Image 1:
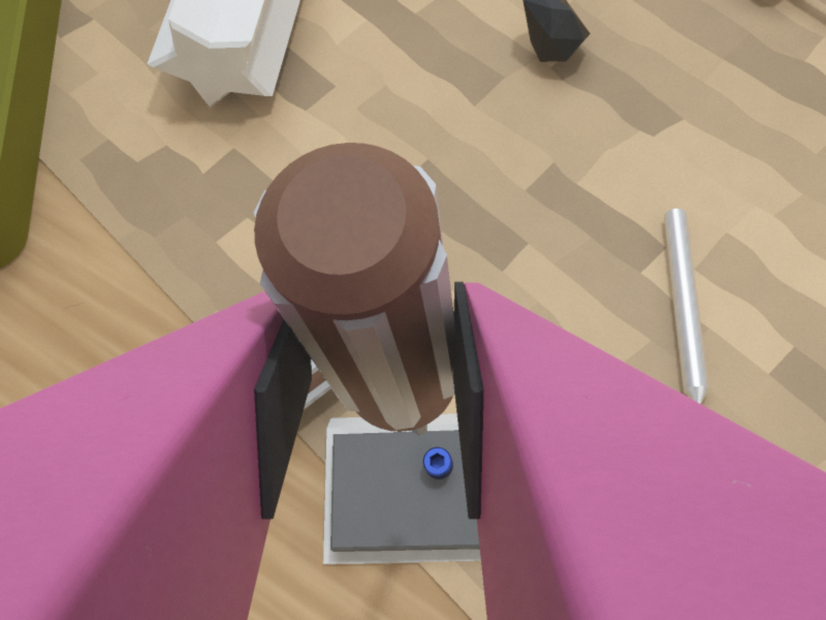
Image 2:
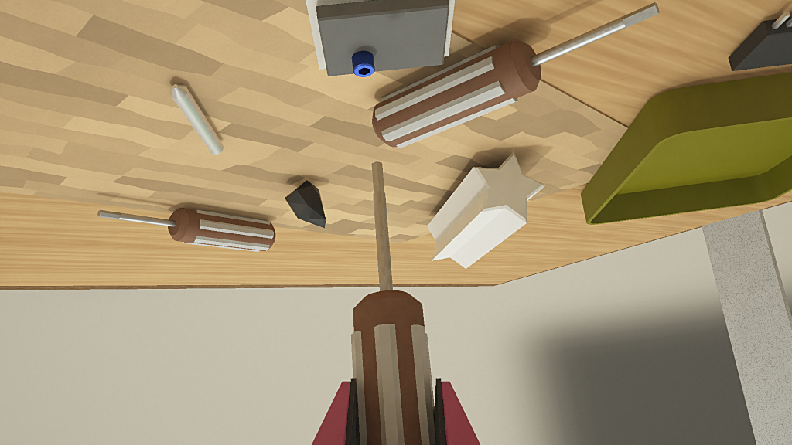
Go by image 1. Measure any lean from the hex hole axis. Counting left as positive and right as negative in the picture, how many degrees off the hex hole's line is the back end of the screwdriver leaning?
-2°
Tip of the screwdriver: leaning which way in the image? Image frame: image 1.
Left
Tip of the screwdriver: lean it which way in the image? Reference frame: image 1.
Right
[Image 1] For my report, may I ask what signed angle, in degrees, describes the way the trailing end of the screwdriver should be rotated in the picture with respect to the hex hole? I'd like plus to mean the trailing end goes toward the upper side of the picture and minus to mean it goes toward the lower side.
+2°
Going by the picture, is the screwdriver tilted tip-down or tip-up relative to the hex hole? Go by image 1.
tip-up
